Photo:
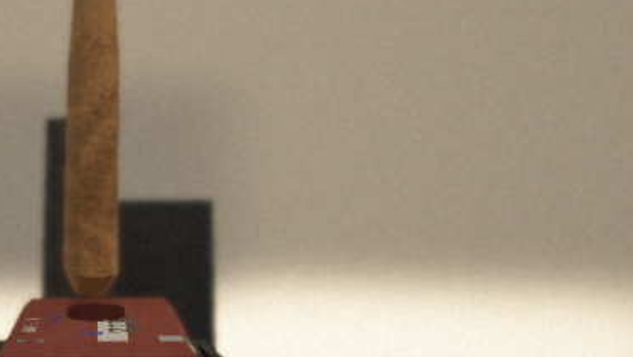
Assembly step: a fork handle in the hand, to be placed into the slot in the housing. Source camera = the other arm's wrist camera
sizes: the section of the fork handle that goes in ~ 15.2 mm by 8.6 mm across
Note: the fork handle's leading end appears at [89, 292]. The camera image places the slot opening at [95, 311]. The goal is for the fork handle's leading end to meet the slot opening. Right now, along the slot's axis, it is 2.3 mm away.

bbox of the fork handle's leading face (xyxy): [73, 287, 105, 296]
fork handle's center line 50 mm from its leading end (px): [93, 29]
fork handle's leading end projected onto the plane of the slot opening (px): [89, 304]
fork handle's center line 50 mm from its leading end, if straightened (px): [89, 30]
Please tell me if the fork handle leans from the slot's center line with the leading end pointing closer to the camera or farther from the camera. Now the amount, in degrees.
farther, 1°
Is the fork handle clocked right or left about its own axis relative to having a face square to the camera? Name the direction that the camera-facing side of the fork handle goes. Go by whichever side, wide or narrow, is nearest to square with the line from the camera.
right
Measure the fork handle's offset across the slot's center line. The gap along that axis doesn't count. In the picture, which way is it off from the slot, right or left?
left
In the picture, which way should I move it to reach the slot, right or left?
right
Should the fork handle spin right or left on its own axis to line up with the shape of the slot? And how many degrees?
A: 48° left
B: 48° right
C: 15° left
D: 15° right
C
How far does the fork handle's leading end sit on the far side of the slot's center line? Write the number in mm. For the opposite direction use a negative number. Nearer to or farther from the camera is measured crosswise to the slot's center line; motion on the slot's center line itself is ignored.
6.9
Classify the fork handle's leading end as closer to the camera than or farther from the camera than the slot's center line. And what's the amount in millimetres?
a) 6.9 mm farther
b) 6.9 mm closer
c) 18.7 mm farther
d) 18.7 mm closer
a
